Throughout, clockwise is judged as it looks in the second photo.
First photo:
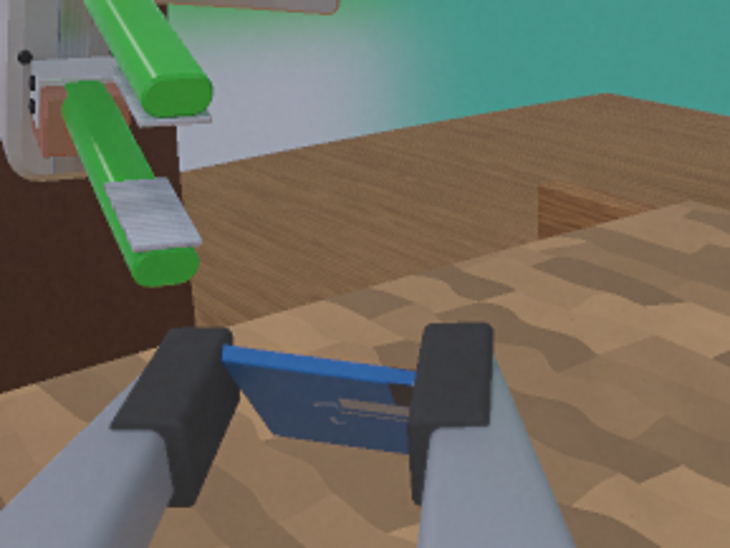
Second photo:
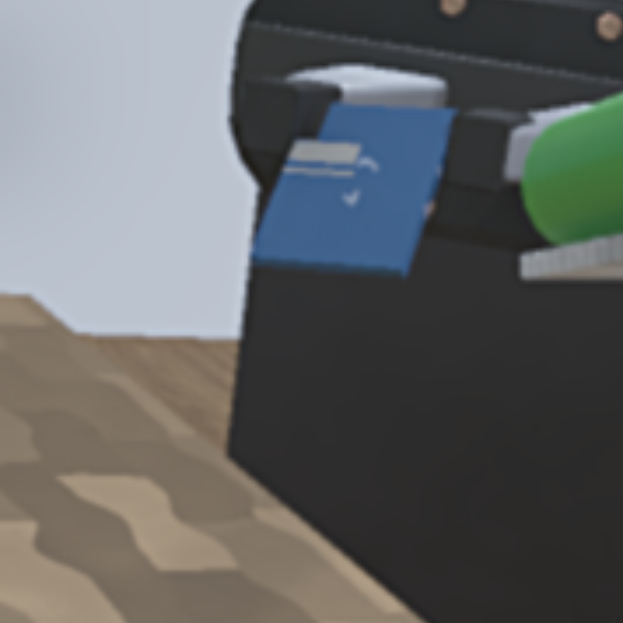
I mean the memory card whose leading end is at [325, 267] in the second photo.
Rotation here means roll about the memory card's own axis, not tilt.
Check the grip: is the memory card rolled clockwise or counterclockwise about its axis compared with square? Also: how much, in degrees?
counterclockwise, 9°
